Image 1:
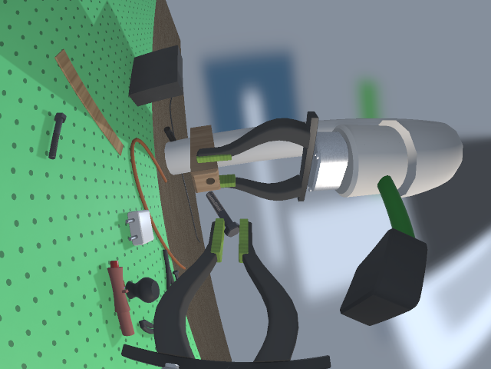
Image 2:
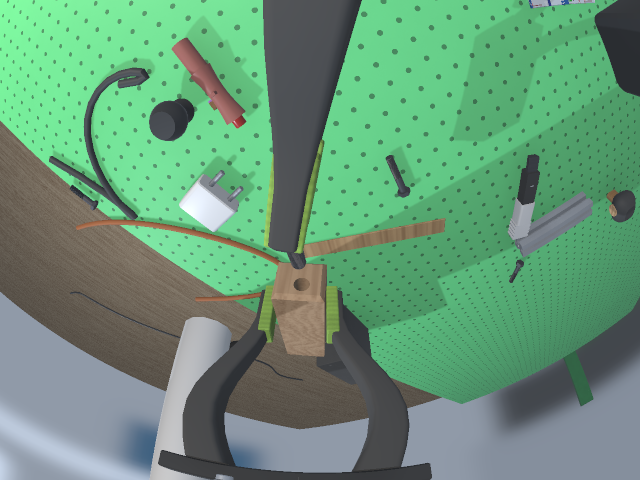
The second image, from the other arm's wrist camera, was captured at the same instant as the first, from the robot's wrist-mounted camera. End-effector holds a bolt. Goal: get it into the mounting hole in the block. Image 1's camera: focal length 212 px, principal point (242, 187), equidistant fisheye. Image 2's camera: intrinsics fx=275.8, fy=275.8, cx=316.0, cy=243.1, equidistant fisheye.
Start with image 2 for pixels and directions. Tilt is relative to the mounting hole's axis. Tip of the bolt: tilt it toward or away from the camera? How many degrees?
Toward, 19°
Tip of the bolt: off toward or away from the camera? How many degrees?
Away, 19°
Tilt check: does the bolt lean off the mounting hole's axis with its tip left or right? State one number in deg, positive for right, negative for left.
4
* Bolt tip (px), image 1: (209, 194)
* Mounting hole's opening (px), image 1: (210, 181)
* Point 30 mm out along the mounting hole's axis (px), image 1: (214, 213)
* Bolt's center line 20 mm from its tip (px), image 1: (222, 214)
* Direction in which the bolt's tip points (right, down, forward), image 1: [-0.51, -0.63, 0.58]
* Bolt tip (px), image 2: (298, 262)
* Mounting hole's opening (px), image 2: (301, 284)
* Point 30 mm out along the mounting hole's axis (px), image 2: (296, 232)
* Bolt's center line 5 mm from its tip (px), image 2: (297, 258)
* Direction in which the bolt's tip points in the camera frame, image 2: [0.06, 0.42, 0.91]
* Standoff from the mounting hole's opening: 12 mm
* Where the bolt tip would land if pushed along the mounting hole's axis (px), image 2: (300, 281)
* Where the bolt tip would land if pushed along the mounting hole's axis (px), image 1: (208, 182)
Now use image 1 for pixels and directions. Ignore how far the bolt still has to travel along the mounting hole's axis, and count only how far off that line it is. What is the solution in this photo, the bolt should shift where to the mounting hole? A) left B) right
B
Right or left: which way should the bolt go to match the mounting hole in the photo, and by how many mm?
Right, 2 mm
